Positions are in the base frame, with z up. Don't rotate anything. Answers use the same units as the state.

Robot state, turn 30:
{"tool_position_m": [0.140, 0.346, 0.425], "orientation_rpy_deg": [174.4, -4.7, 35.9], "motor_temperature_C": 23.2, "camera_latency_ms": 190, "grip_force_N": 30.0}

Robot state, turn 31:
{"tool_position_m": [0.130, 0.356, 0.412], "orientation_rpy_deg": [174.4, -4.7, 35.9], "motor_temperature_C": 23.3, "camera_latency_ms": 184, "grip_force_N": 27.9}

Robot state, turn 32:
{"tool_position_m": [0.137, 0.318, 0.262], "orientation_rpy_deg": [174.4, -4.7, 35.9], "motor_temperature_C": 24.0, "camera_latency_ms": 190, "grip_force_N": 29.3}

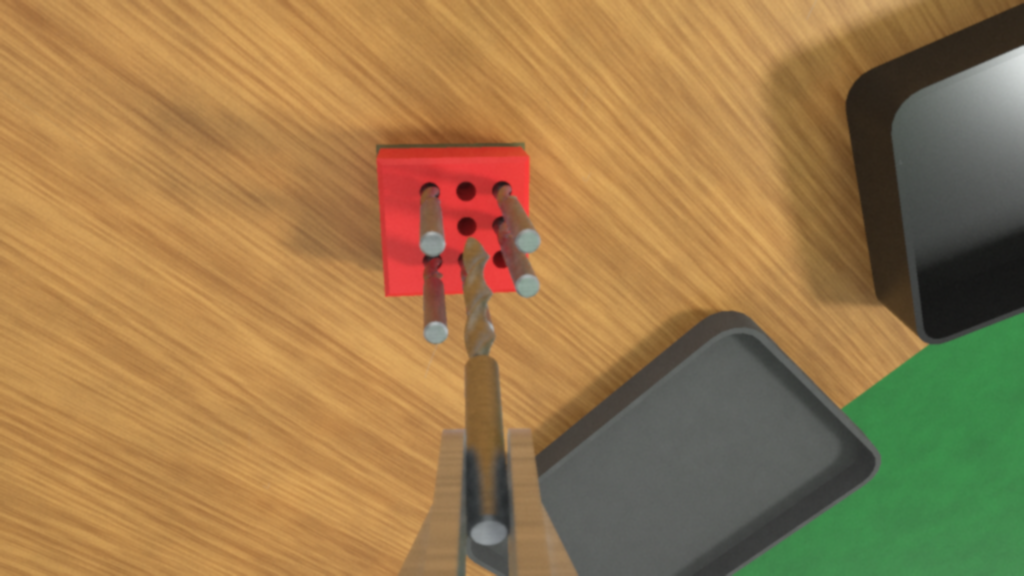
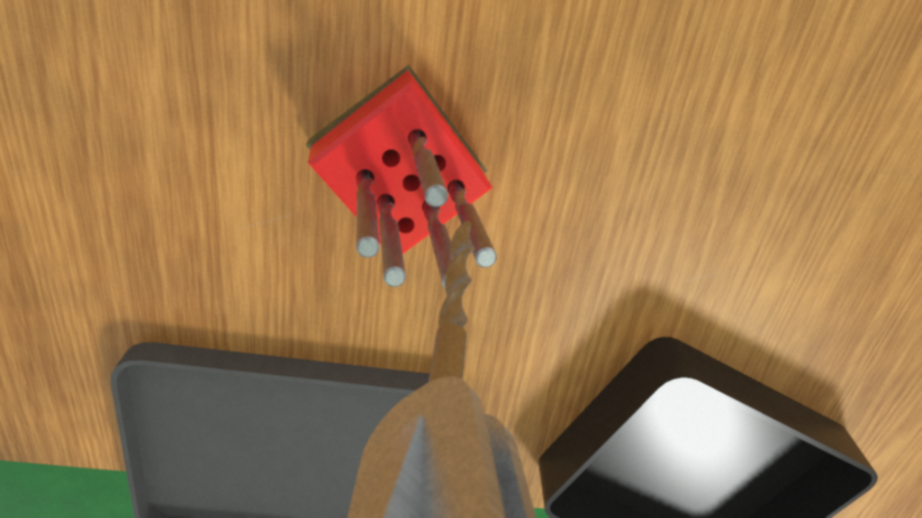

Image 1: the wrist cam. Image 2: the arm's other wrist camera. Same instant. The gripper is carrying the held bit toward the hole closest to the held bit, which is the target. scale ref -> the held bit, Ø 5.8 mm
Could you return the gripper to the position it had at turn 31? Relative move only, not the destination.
[-0.007, 0.038, 0.150]
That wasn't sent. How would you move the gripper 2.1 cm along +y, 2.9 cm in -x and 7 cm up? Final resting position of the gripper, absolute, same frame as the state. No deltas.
[0.108, 0.339, 0.332]
